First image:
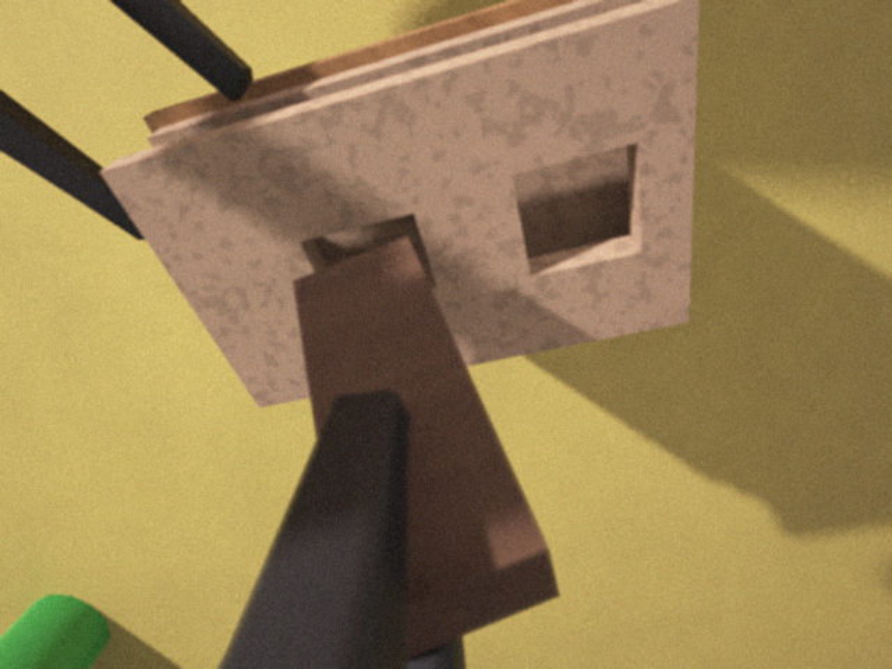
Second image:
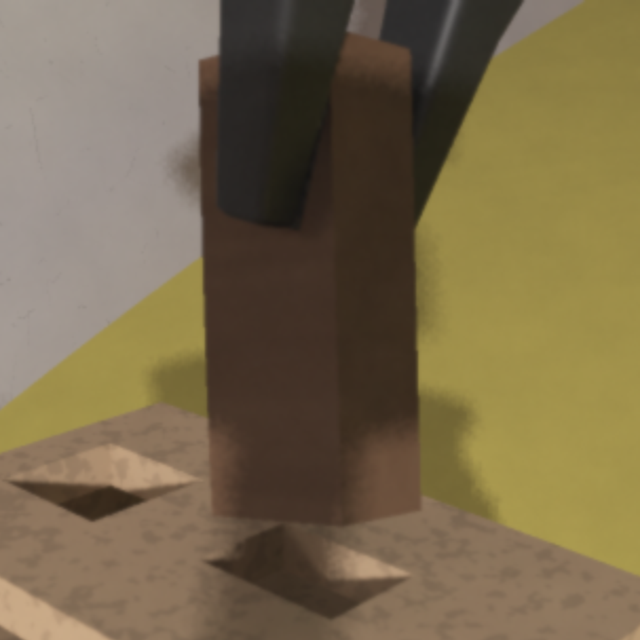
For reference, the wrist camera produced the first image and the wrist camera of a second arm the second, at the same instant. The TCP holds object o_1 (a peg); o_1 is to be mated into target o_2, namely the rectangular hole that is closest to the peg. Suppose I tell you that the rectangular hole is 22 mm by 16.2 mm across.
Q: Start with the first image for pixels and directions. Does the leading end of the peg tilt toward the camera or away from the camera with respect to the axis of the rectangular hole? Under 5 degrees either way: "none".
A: none
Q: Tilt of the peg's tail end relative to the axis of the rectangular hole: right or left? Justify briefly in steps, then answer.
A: Leading end at [365, 290]
50 mm back along its center line: [445, 551]
If it were straight, that would be at [312, 547]
The difference has a component of 133.5 px right
At about 9.05 px/mm, that's 133.5 / 9.05 = 14.8 mm
Its tail end leans asin(14.8 / 50) = 17° that way, so its leading end points left
Answer: right
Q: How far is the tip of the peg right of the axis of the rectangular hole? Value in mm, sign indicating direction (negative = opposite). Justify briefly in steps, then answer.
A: Leading end at [365, 290], rectangular hole at [370, 265]
Gap along the axis ≈ 7.4 mm
Pushed straight in, it lands at [369, 269]
Its miss has a component of 0.6 px left
Scale that way ≈ 5.3 px/mm
Offset = 0.6 / 5.3 = 0.1 mm
Answer: -0.1
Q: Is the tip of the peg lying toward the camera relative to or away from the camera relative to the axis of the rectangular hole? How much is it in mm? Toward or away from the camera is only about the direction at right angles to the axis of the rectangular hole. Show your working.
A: The first image: leading end at [365, 290], rectangular hole at [370, 265]
The second image: leading end at [315, 513], rectangular hole at [305, 567]
Let g be the gap along the axis, d the offset away from the first image's camera, and s the offset to the right in the first image
s ≈ -0.1 mm
In the first image it looks 4.6 mm out along the axis: 0.51 g + 0.86 d = 4.6
In the second image it looks 6.7 mm out along the axis: 0.89 g + 0.16 d + 0.42 s = 6.7
Solving: g = 7.4 mm, d = 1.0 mm
Answer: away, 1.0 mm
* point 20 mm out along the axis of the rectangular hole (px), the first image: [358, 328]
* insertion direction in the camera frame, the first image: [0.00, -0.62, 0.79]
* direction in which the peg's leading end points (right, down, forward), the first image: [-0.28, -0.66, 0.69]
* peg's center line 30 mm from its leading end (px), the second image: [308, 267]
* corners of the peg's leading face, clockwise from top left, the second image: [212, 516], [293, 501], [421, 510], [342, 526]
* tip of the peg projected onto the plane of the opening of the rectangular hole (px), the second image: [313, 567]
